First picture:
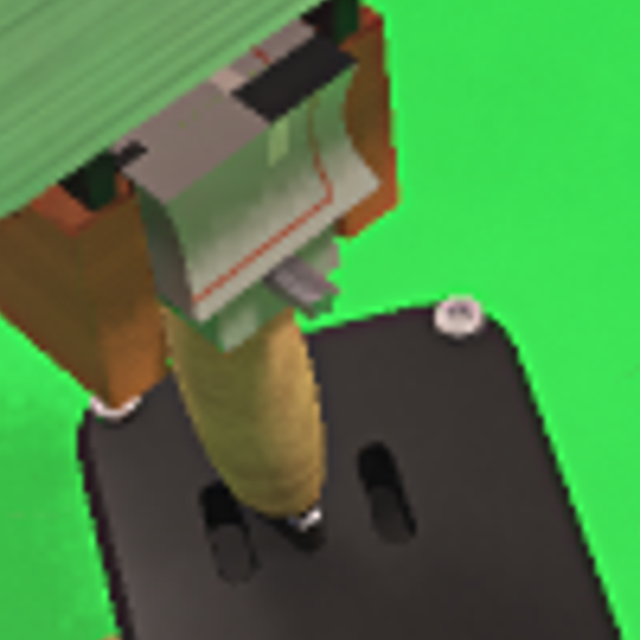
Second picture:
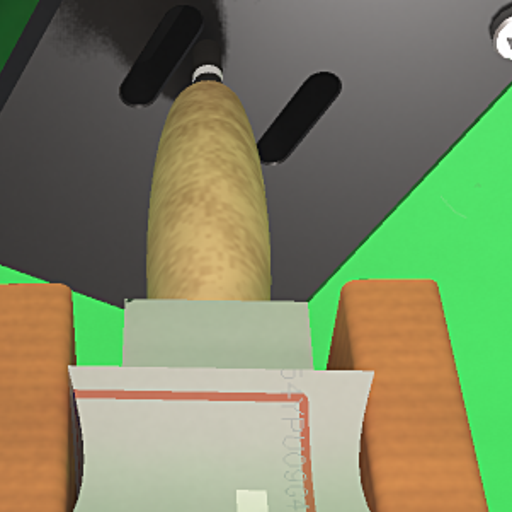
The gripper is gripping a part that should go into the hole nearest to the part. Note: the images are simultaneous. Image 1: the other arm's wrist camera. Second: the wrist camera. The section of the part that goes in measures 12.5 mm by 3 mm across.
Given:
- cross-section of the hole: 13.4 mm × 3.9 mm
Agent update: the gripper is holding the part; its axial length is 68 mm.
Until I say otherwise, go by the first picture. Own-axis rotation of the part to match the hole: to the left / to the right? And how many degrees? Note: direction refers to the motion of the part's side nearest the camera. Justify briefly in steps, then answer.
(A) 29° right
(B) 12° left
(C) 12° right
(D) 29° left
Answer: Across its tip, its midline runs from [271, 526] to [291, 510]
Matched to the hole, that would run from [268, 522] to [294, 514]
So it's rolled about 29° to the right
Answer: D
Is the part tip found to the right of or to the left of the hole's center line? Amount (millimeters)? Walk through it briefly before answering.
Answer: Tip at [281, 518], hole at [228, 531]
Gap along the axis ≈ 0.8 mm
Pushed straight in, it lands at [282, 522]
Its miss has a component of 55.1 px to the right
Scale that way ≈ 9.47 px/mm
Offset = 55.1 / 9.47 = 5.8 mm
Answer: right, 5.8 mm
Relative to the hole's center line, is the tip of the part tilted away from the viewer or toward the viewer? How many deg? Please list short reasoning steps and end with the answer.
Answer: If it were straight, the part would be seen about 36° from end-on
It's seen about 37° from end-on
Its rear end leans 37 - 36 = 1° away from the viewer, so its tip points toward the viewer
Answer: toward, 1°
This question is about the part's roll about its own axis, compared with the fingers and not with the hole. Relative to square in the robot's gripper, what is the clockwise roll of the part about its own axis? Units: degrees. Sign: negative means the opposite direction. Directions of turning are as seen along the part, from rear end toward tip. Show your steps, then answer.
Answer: Across its tip, its midline runs from [271, 526] to [291, 510]
Square in the fingers, that would run from [271, 526] to [291, 510]
So it's rolled about 0°
Answer: 0
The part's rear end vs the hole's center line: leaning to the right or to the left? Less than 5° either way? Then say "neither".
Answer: neither
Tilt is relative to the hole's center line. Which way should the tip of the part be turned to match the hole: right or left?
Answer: Left
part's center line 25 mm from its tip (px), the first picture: [242, 370]
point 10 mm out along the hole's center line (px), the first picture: [217, 475]
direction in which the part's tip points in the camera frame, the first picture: [0.07, 0.50, 0.86]
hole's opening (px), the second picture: [160, 58]
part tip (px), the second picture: [205, 88]
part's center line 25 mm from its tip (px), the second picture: [207, 247]
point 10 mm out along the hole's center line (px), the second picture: [162, 120]
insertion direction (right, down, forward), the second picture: [-0.01, -0.79, 0.61]
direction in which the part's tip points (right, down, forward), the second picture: [0.03, -0.77, 0.64]
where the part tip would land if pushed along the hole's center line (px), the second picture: [204, 84]
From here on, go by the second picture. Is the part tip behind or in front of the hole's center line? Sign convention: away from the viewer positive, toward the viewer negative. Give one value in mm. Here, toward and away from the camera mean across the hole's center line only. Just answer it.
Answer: 3.7
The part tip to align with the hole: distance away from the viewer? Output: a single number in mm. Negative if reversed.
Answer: -3.7
